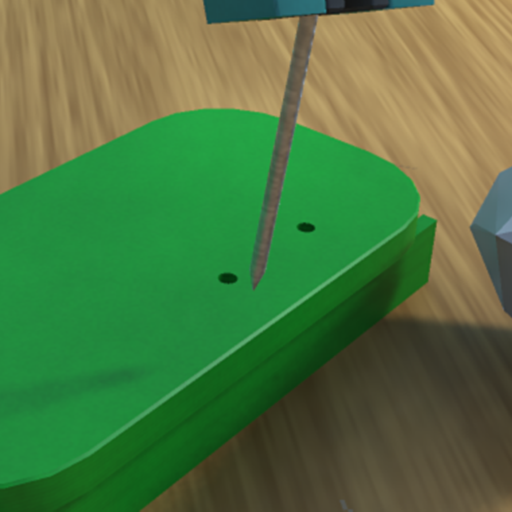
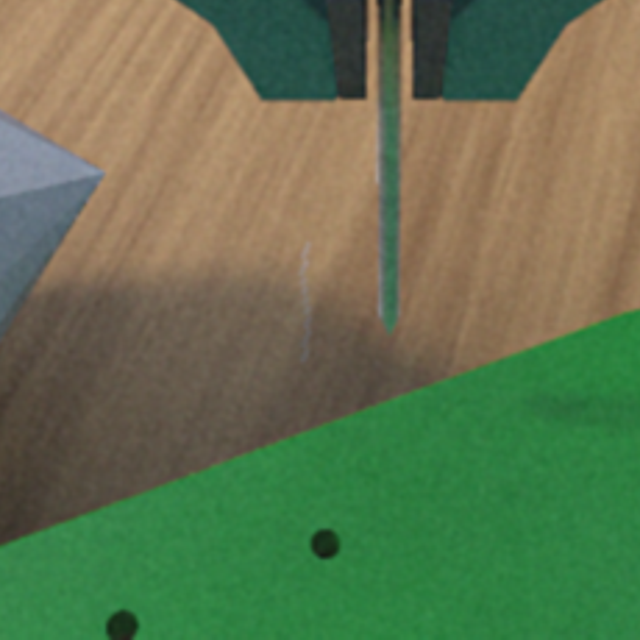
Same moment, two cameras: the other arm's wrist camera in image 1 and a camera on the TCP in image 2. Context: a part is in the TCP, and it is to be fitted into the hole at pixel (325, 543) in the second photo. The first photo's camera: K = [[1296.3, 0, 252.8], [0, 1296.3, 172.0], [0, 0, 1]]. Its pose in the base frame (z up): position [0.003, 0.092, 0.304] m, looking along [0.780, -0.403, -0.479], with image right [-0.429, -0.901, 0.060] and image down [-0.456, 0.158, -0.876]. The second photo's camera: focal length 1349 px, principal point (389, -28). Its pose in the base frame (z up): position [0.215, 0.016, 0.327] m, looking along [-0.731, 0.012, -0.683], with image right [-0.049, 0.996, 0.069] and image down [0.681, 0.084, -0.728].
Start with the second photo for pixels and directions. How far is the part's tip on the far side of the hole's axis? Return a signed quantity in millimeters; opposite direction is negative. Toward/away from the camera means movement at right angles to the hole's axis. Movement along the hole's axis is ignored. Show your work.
The second photo: tip at (389, 333), hole at (325, 543)
The first photo: tip at (253, 289), hole at (227, 278)
Let g be the gap along the axis, d the offset away from the second photo's camera, and s the offset to the right in the second photo
s ≈ 4.2 mm
In the second photo it looks 20.8 mm out along the axis: 0.4 g + 0.91 d - 0.03 s = 20.8
In the first photo it looks -1.3 mm out along the axis: 0.84 g - 0.5 d - 0.23 s = -1.3
Solving: g = 10.5 mm, d = 18.4 mm
Answer: 18.4
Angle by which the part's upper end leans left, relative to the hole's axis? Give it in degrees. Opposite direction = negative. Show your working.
Tip at (389, 333)
30 mm back along its center line: (389, 130)
If it were straight, that would be at (412, 152)
The difference has a component of 25.1 px left
At about 10.98 px/mm, that's 25.1 / 10.98 = 2.3 mm
Its upper end leans asin(2.3 / 30) = 4° that way, so its tip points right
Answer: 4
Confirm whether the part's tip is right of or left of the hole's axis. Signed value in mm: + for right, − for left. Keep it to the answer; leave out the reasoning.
4.2
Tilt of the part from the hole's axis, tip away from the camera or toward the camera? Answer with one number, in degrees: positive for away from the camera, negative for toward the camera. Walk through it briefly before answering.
If it were straight, the part would be seen about 32° from end-on
It's seen about 37° from end-on
Its upper end leans 37 - 32 = 5° away from the camera, so its tip points toward the camera
Answer: -5
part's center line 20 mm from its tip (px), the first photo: (277, 168)
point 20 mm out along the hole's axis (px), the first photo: (234, 165)
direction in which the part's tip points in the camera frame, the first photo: [-0.16, 0.84, 0.51]
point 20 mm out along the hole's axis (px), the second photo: (333, 447)
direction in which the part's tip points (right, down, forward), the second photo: [0.00, 0.79, 0.62]
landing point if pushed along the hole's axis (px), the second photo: (383, 385)
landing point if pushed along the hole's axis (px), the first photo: (249, 350)
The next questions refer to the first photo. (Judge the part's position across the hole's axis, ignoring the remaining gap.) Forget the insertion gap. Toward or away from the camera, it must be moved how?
Away from the camera
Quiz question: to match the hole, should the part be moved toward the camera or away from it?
Away from it
